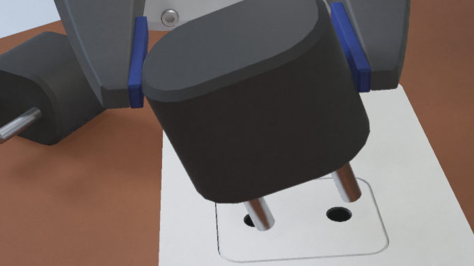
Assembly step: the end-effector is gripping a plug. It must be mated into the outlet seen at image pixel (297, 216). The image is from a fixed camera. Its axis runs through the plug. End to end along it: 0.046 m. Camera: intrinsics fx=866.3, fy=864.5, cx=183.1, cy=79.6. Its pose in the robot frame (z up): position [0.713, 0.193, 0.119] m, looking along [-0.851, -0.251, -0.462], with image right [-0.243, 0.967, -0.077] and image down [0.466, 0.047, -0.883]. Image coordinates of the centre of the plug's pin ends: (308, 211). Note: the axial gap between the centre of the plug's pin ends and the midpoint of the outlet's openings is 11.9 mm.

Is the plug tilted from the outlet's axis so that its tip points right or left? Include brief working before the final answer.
Tip at (308, 211)
30 mm back along its center line: (258, 102)
If it were straight, that would be at (307, 85)
The difference has a component of 48.3 px left
At about 5.23 px/mm, that's 48.3 / 5.23 = 9.2 mm
Its tail end leans asin(9.2 / 30) = 18° that way, so its tip points right
Answer: right
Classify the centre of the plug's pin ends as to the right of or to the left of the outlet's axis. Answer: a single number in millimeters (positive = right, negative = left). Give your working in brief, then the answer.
Tip at (308, 211), outlet at (297, 216)
Gap along the axis ≈ 11.9 mm
Pushed straight in, it lands at (309, 255)
Its miss has a component of 11.0 px right
Scale that way ≈ 4.53 px/mm
Offset = 11.0 / 4.53 = 2.4 mm
Answer: 2.4
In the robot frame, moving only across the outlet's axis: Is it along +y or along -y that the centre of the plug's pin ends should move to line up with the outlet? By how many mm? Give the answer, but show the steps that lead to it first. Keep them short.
Move right ≈ -2.4 mm, along [-0.13, 0.99, 0.00]
Move to the far side ≈ 13.8 mm, along [-0.99, -0.13, 0.00]
y: -2.4 × 0.99 + 13.8 × -0.13 = -4.2 mm
Answer: -y, 4.2 mm
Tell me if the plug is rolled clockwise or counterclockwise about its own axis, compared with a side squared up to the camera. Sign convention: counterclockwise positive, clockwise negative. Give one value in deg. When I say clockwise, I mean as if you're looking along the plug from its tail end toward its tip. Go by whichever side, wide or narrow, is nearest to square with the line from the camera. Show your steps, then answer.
Across its tip, its midline runs from (256, 228) to (361, 193)
Square to the camera, that would run from (258, 233) to (359, 188)
So it's rolled about 8° clockwise
Answer: -8
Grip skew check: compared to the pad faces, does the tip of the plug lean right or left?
right
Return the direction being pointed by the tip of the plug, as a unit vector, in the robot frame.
[-0.16, 0.29, -0.94]
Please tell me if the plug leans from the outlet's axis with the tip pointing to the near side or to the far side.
far side
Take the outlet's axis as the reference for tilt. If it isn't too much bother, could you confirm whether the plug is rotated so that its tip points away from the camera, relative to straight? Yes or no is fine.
Yes
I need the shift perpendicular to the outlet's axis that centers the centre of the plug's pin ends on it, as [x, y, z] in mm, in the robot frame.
[-13.4, -4.3, 0.0]
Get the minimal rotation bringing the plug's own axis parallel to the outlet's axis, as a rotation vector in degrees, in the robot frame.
[-17, -10, 0]
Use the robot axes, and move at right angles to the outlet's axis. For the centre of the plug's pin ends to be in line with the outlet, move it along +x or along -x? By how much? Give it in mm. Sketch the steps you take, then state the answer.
Move right ≈ -2.4 mm, along [-0.13, 0.99, 0.00]
Move to the far side ≈ 13.8 mm, along [-0.99, -0.13, 0.00]
x: -2.4 × -0.13 + 13.8 × -0.99 = -13.4 mm
Answer: -x, 13.4 mm
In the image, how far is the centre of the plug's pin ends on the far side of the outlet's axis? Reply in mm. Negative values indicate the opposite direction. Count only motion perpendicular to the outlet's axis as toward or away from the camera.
-13.8
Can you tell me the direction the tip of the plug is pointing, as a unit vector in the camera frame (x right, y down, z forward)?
[0.39, 0.77, 0.50]
